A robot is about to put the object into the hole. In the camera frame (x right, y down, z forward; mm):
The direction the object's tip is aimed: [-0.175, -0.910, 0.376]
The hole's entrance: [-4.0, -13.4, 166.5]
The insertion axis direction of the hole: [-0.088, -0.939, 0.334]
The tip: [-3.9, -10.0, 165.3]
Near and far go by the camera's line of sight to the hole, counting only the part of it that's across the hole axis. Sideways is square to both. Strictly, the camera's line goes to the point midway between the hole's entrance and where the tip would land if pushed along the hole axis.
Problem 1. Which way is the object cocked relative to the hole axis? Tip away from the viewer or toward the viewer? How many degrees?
away, 3°

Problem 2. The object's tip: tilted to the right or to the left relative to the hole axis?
left

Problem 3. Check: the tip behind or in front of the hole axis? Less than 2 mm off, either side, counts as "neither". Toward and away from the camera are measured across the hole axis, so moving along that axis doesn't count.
neither

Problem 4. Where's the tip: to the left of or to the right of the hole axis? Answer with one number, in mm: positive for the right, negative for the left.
-0.2
